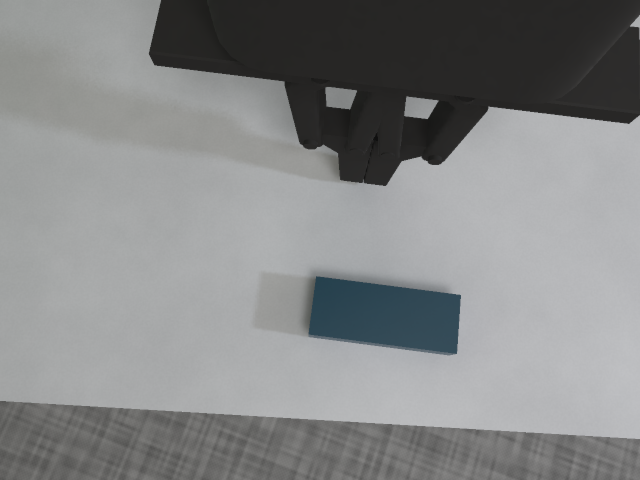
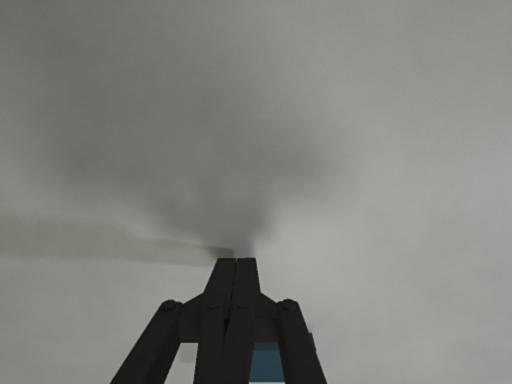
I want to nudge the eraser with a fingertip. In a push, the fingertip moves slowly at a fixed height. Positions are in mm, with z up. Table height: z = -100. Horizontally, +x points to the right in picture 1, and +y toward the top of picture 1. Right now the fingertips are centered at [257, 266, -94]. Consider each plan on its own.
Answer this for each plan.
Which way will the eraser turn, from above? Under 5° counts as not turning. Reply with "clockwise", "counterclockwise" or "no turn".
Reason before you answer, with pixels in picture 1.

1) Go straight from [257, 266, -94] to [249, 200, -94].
Center of mass: [383, 316]
Path: [364, 171] to [344, 346]
Looking along the push, its line passes 13 mm right of the center of mass.
Pushing on the right turns it counterclockwise.
Answer: counterclockwise

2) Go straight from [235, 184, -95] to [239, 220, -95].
Center of mass: [383, 316]
Path: [305, 391] to [318, 290]
Looking along the push, its line passes 25 mm left of the center of mass.
Pushing on the left turns it clockwise.
Answer: clockwise
